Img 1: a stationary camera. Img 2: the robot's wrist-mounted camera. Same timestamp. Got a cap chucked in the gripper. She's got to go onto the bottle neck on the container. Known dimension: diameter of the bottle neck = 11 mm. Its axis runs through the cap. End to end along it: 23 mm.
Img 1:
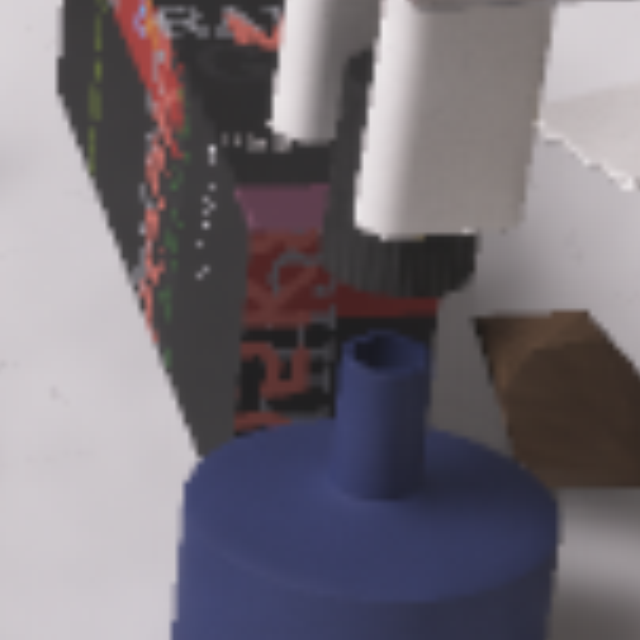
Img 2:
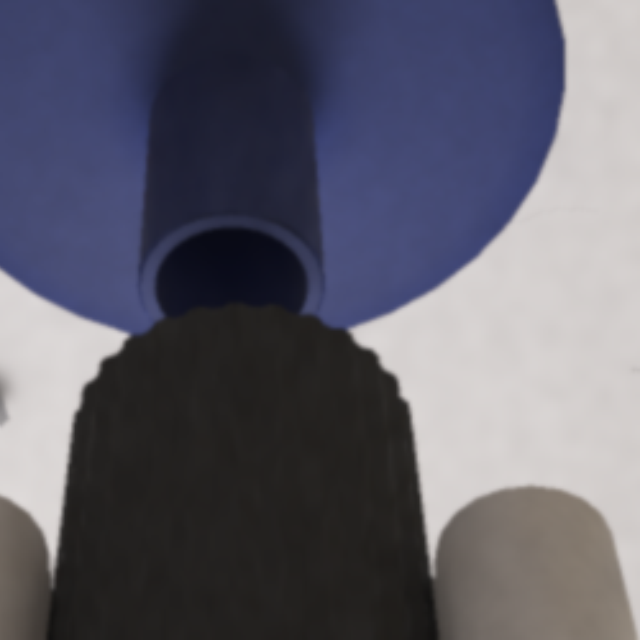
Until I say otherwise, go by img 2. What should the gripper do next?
Swing the cap's tail end 2 deg away from the camera, pivoting on its leading end. Shift the cap 0.6 mm left and 0.5 mm toward the camera. Then guide it straight on.
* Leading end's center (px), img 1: (396, 264)
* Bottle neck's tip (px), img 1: (388, 353)
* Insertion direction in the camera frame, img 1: [-0.03, 0.78, 0.63]
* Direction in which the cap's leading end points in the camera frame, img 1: [-0.07, 0.78, 0.62]
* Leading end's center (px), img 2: (242, 440)
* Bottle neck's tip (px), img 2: (231, 287)
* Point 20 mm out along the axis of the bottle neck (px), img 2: (231, 558)
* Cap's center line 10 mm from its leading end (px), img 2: (242, 586)
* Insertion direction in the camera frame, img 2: [-0.01, -0.49, 0.87]
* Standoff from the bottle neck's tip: 11.6 mm
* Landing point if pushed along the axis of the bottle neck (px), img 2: (241, 295)
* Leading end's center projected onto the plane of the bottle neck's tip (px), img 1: (386, 356)
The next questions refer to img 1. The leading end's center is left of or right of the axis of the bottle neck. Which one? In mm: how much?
0.2 mm left
